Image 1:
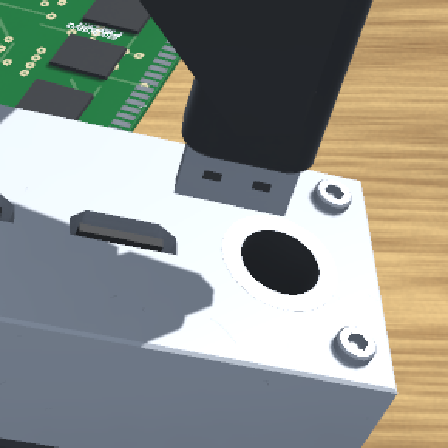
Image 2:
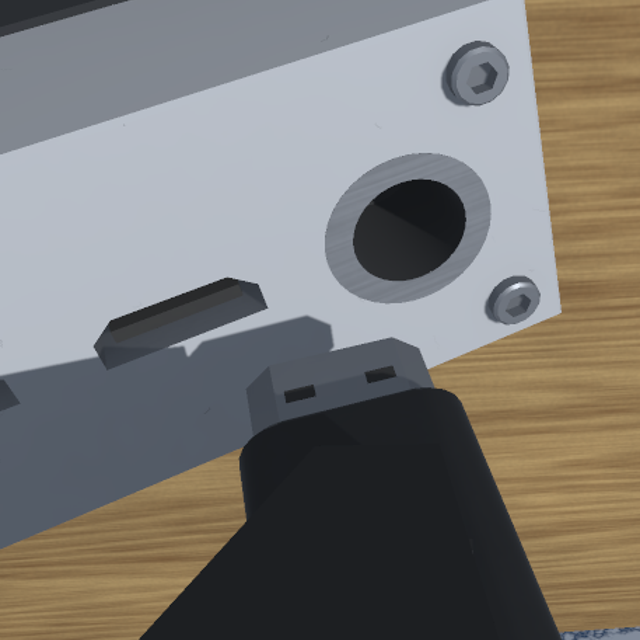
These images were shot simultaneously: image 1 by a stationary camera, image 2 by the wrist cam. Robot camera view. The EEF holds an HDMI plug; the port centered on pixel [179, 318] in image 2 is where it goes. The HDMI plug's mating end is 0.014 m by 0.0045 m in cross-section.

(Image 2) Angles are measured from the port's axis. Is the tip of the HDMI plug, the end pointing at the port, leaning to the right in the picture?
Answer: Yes
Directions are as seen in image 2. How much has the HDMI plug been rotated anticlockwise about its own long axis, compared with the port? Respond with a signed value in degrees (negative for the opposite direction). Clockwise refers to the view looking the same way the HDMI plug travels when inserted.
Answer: -7.0
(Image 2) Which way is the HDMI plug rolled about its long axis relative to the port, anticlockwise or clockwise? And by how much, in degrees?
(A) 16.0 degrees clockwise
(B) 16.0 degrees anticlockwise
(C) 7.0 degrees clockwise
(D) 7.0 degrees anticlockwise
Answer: C
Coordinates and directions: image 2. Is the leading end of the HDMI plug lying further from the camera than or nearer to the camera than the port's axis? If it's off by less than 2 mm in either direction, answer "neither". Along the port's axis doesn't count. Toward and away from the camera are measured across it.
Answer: neither
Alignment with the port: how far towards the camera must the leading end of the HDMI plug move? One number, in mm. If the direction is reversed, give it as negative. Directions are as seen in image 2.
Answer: 1
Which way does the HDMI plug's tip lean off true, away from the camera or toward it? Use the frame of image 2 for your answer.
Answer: Away
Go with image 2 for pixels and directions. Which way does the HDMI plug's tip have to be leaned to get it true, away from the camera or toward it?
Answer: Toward
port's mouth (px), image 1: [123, 230]
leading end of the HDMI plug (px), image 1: [229, 194]
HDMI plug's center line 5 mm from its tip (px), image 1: [239, 164]
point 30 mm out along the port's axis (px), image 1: [198, 61]
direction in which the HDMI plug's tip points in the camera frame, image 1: [-0.20, 0.76, 0.62]
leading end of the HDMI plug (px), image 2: [334, 370]
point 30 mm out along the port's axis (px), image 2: [256, 602]
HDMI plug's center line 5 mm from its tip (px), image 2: [346, 411]
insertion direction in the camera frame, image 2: [-0.42, -0.55, 0.72]
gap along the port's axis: 12 mm
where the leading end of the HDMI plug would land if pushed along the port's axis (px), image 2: [298, 288]
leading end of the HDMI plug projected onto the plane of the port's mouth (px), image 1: [199, 254]
